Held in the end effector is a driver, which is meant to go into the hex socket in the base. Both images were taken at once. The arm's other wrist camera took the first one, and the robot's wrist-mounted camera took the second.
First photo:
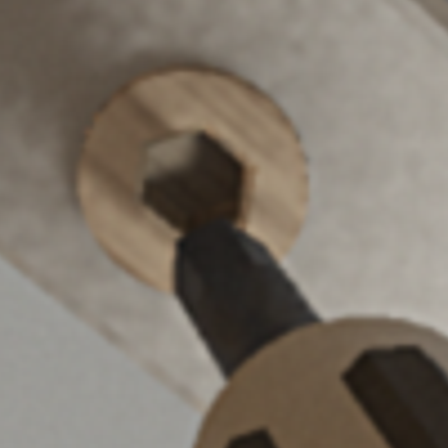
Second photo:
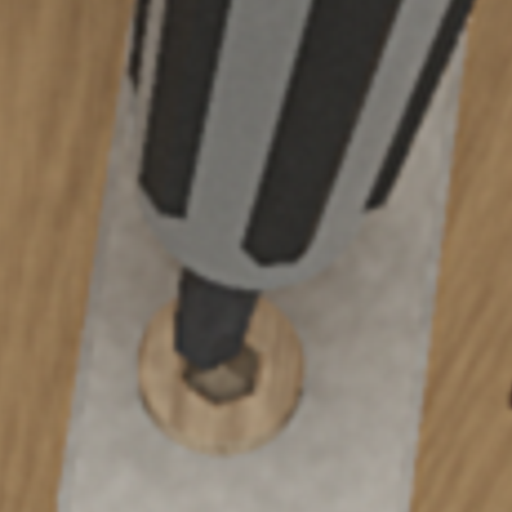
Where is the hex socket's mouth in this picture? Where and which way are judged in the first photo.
x=194, y=186
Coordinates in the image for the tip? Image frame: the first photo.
x=217, y=265
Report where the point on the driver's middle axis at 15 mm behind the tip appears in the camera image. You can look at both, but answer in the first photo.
x=269, y=343
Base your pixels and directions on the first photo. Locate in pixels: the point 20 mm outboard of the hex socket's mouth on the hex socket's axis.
x=190, y=264
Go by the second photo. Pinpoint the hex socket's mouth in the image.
x=221, y=363
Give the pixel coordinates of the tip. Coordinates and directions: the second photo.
x=206, y=335
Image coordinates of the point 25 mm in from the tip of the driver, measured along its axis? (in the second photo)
x=237, y=224
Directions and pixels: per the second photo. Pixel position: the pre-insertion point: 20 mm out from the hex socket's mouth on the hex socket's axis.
x=228, y=238
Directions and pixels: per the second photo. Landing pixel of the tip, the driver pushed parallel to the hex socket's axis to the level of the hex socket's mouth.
x=204, y=391
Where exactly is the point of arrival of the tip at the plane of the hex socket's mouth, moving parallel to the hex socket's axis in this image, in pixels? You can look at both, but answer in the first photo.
x=217, y=227
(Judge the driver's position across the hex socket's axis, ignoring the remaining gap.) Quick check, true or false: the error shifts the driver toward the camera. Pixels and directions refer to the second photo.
True
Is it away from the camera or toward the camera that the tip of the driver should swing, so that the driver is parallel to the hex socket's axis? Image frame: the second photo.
toward
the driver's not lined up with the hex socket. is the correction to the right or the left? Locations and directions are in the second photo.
to the right
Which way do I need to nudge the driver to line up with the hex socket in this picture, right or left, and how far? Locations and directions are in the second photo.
Right, 1 mm
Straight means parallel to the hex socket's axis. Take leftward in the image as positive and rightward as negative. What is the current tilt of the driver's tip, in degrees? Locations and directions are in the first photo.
10°
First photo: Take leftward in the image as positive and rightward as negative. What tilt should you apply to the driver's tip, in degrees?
-10°
